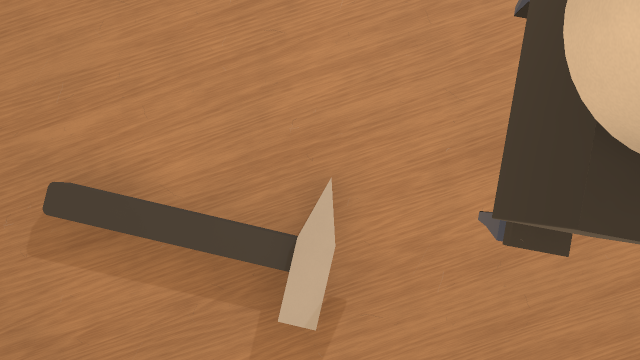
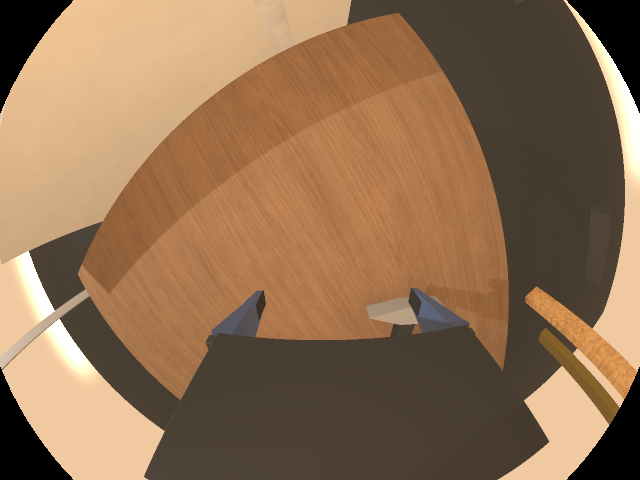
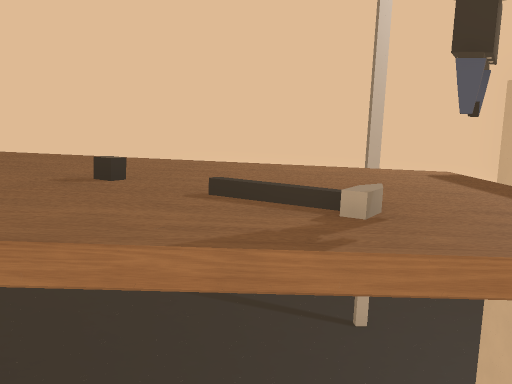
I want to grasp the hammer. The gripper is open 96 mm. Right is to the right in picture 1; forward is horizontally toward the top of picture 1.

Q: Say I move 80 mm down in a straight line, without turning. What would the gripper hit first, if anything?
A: Nothing
